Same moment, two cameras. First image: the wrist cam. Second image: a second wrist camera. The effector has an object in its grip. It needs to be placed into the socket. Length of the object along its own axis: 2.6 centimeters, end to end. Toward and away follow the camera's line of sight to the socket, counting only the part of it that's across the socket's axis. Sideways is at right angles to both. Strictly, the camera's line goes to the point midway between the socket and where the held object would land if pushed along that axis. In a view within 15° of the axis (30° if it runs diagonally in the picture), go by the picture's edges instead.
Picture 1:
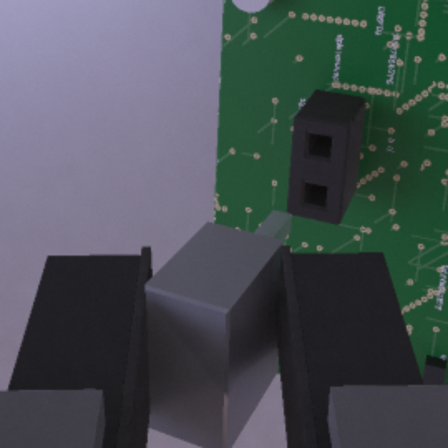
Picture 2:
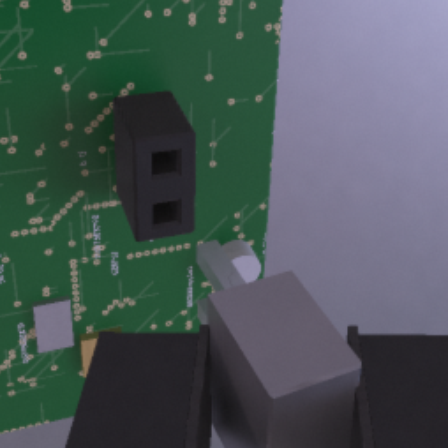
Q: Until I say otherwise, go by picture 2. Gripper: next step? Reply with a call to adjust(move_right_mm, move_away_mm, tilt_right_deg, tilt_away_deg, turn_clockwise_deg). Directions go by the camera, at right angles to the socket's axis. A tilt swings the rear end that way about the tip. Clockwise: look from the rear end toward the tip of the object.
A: adjust(0.1, 1.5, -5, -2, 1)
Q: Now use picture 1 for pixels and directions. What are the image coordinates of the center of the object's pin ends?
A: (280, 249)
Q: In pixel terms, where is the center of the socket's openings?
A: (316, 171)
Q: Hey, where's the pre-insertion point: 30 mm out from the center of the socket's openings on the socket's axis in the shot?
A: (252, 278)
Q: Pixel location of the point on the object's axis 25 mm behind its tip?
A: (187, 370)
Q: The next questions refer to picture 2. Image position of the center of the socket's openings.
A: (165, 189)
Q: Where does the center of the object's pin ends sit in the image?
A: (206, 278)
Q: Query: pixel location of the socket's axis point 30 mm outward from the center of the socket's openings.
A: (238, 342)
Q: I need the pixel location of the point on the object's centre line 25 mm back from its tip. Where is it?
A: (309, 442)
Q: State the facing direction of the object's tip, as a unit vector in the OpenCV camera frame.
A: [-0.45, -0.49, 0.75]
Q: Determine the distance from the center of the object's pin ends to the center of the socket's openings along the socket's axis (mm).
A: 20.6 mm
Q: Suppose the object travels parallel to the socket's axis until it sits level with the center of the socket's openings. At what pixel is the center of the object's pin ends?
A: (160, 182)
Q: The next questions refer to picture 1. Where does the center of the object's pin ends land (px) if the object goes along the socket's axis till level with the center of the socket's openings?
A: (320, 180)
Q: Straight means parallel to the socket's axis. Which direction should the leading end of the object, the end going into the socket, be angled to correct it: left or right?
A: left
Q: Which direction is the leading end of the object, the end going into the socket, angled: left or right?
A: right
